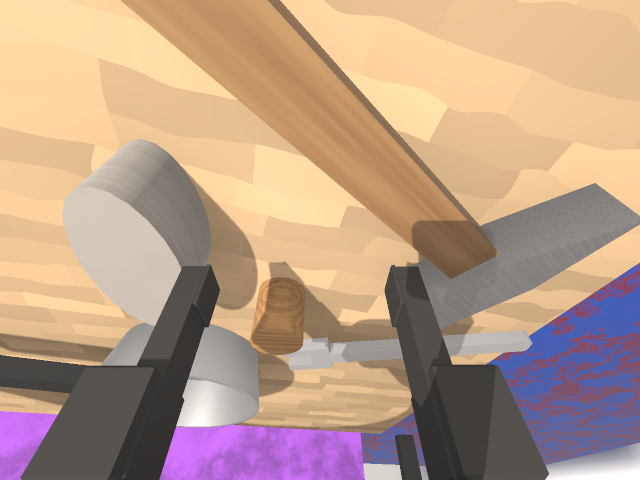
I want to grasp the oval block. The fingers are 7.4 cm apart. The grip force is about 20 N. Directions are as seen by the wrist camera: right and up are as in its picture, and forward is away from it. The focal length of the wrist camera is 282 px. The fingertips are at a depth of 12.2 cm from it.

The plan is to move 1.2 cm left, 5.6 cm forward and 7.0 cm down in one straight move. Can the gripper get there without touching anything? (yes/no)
yes
